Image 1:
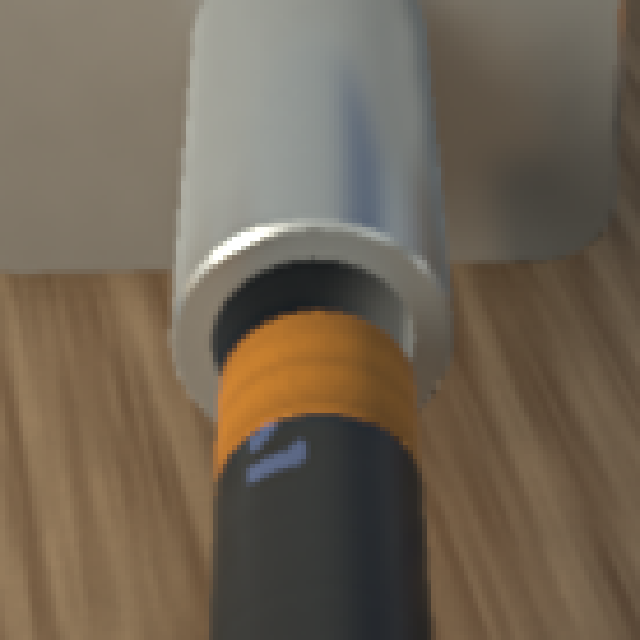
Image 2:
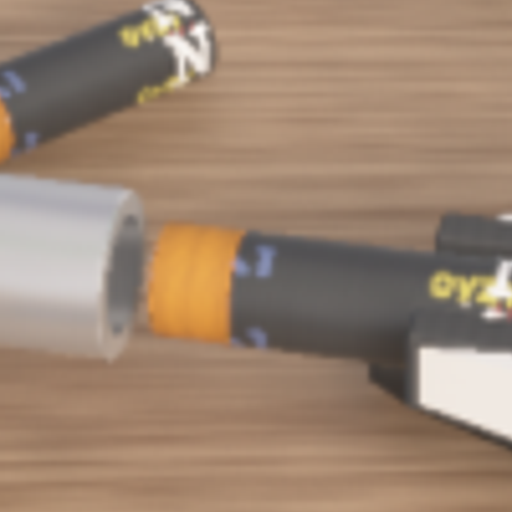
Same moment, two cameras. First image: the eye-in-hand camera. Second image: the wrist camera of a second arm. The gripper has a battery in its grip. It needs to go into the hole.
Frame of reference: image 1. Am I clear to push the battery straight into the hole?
Yes. It's lined up and straight, so slide it straight in.
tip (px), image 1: (317, 388)
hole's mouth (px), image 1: (312, 341)
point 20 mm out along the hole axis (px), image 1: (315, 553)
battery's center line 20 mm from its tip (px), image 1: (320, 611)
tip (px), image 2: (161, 277)
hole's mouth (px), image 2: (123, 274)
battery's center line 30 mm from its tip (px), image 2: (399, 307)
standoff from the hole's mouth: 5 mm
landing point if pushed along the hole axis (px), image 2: (124, 273)
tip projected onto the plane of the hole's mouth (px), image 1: (317, 342)
